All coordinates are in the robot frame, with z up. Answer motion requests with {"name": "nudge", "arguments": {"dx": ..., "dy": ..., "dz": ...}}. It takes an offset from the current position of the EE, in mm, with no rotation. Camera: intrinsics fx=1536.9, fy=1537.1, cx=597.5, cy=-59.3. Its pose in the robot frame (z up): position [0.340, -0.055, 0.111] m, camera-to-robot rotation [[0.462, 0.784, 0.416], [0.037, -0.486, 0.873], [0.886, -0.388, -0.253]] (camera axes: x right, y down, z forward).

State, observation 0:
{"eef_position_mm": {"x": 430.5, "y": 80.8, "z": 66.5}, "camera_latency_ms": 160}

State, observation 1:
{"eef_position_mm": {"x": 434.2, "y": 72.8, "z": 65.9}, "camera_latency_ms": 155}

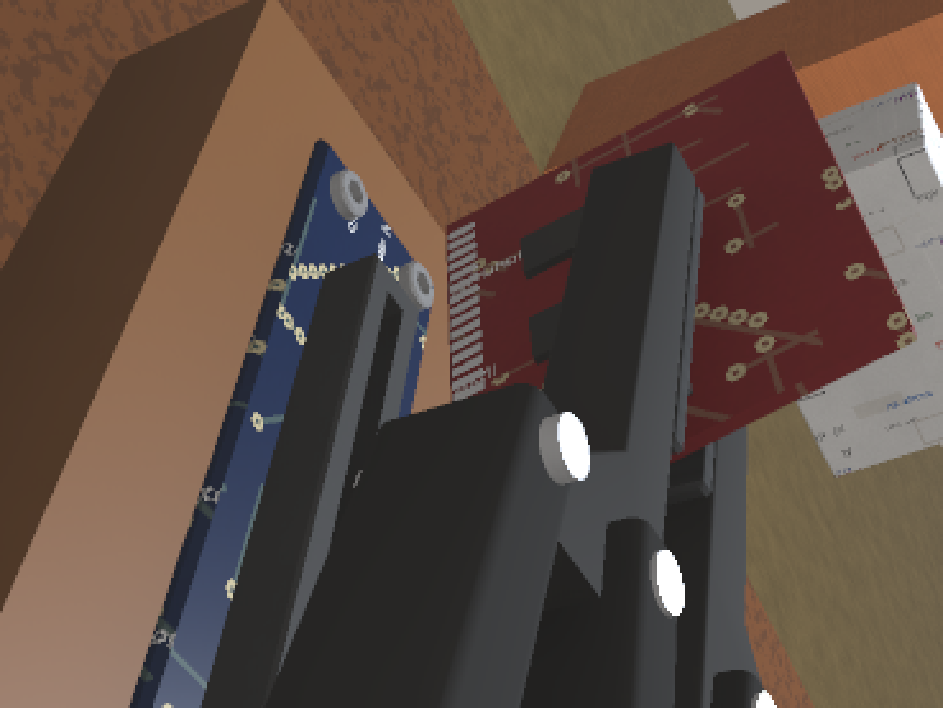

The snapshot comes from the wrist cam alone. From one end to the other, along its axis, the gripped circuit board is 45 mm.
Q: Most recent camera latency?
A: 155 ms
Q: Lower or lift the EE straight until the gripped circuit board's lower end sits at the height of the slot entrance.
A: {"name": "nudge", "arguments": {"dx": 0.0, "dy": 0.0, "dz": -7.2}}
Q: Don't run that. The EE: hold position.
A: {"name": "nudge", "arguments": {"dx": 0.0, "dy": 0.0, "dz": 0.0}}
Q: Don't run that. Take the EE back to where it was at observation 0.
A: {"name": "nudge", "arguments": {"dx": -3.7, "dy": 8.0, "dz": 0.6}}
